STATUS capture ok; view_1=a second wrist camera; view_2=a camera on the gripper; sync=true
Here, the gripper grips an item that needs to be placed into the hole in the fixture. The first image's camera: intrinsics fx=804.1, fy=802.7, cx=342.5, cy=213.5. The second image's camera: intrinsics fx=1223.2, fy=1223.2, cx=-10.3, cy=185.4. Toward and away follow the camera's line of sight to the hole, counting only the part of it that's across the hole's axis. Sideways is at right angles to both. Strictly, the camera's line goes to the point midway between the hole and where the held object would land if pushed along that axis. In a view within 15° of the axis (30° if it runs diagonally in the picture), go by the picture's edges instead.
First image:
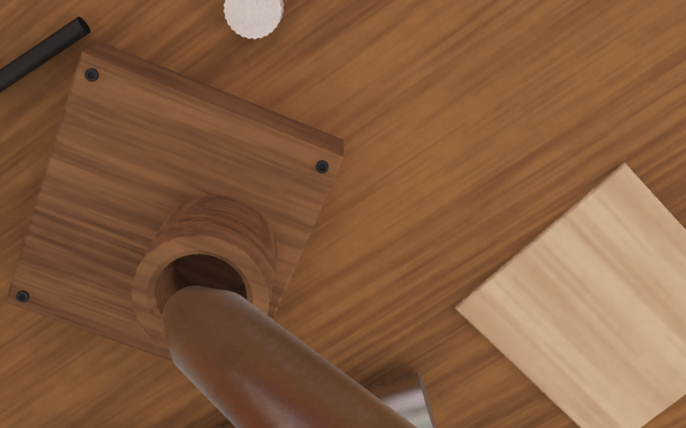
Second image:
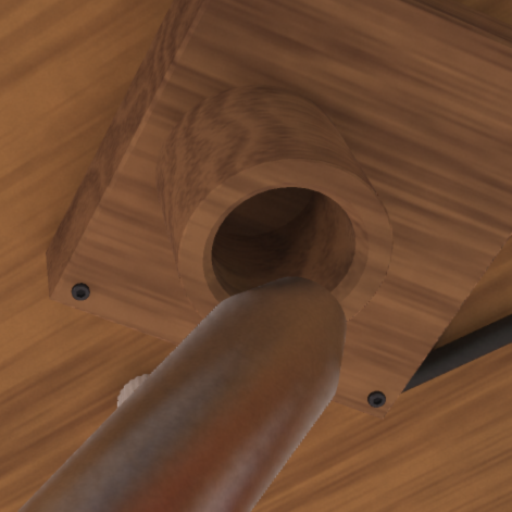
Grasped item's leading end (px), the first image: (189, 313)
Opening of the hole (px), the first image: (199, 299)
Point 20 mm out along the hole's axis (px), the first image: (188, 331)
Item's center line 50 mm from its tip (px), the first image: (279, 392)
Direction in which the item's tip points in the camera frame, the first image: [-0.57, -0.27, 0.77]
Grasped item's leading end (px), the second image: (302, 317)
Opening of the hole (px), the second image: (285, 256)
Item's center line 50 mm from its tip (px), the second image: (178, 465)
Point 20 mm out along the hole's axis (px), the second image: (309, 311)
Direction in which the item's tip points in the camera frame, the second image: [0.57, -0.38, 0.73]
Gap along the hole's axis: 16 mm
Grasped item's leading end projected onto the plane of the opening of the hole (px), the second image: (283, 272)
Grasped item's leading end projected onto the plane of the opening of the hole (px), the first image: (199, 288)
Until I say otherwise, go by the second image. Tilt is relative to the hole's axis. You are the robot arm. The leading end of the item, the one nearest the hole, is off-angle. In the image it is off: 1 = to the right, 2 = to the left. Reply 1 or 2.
1
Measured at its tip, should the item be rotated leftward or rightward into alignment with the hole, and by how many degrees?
Leftward, 31°
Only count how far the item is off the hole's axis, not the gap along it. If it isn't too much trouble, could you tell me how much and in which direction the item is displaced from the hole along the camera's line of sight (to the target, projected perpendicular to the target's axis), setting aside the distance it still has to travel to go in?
3 mm away from the camera
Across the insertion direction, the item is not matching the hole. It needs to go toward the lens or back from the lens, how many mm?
Toward the lens, 3 mm.
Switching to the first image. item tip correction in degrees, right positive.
32
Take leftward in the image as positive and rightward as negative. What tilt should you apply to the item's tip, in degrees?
-32°
